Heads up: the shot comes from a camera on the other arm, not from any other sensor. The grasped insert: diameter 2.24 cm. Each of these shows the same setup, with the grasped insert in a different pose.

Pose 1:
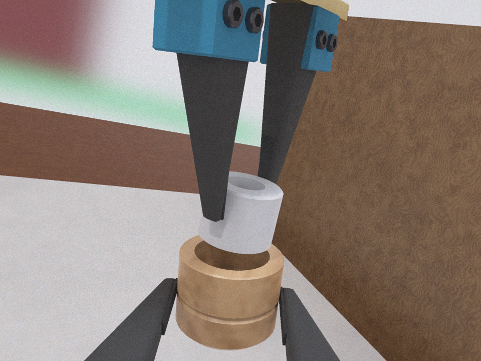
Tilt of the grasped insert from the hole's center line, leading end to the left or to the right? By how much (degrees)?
left, 6°
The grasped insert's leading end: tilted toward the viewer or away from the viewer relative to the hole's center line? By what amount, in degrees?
away, 1°
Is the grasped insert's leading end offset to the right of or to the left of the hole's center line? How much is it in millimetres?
right, 0.1 mm
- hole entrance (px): (232, 252)

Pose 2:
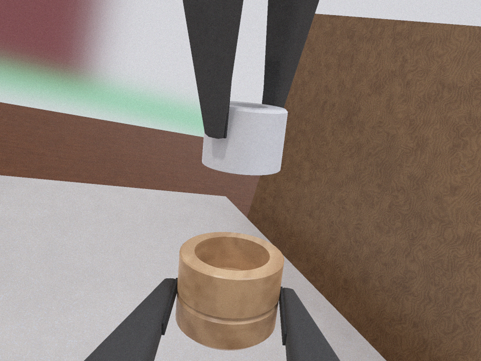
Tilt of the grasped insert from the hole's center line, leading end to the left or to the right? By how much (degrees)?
0°
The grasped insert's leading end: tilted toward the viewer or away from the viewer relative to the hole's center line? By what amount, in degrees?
0°
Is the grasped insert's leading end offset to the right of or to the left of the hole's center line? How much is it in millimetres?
0.0 mm
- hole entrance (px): (232, 252)

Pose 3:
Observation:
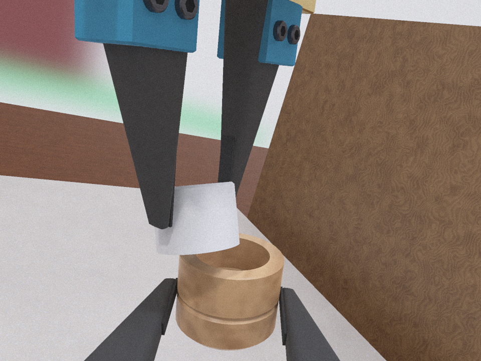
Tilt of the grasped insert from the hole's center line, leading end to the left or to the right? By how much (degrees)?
right, 10°
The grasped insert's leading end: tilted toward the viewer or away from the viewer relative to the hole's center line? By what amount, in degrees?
toward, 16°
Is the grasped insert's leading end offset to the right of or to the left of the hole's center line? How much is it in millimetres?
left, 9.8 mm
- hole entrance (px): (232, 252)

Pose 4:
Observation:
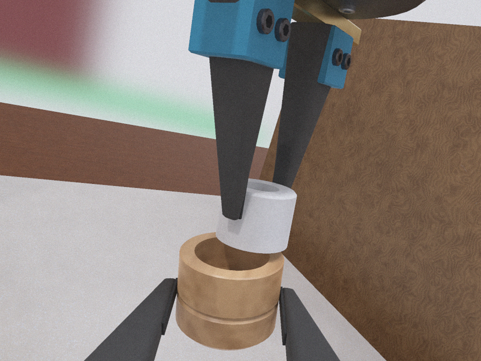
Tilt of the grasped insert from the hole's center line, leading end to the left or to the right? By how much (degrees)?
left, 3°
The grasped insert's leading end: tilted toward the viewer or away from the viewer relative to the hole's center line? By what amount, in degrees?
toward, 4°
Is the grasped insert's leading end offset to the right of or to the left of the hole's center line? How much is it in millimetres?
right, 5.4 mm
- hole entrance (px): (232, 252)

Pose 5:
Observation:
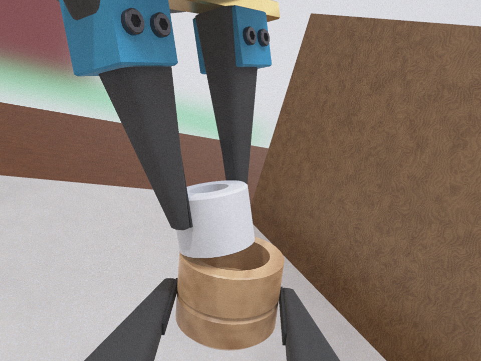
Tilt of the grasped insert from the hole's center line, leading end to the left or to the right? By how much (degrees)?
right, 13°
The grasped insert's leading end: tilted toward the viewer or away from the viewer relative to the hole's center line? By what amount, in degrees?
toward, 5°
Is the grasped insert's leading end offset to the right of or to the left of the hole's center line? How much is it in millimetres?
left, 4.7 mm
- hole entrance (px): (232, 252)

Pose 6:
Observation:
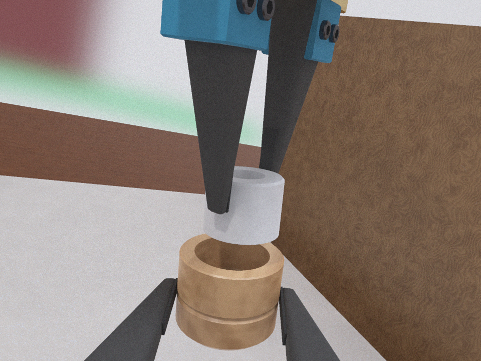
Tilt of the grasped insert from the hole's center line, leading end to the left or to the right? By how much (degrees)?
right, 1°
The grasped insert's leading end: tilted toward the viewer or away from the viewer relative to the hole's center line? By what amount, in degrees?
toward, 2°
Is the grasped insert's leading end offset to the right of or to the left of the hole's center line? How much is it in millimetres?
right, 1.8 mm
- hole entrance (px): (232, 252)

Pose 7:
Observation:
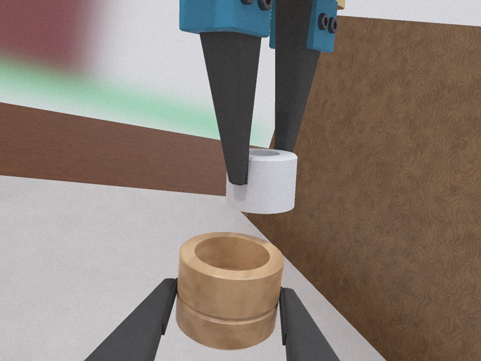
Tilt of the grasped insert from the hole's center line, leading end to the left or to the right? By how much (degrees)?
right, 4°
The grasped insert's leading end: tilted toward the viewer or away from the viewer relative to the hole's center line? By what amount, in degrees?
toward, 3°
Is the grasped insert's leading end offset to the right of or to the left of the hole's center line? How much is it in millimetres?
right, 6.9 mm
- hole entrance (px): (232, 252)

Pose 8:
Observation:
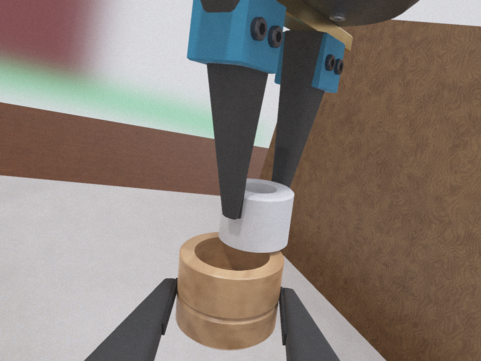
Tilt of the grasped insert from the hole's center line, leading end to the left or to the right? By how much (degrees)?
0°
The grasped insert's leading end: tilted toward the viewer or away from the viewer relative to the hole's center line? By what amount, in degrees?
0°
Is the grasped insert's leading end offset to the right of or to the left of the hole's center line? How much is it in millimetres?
right, 5.9 mm
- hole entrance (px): (232, 252)
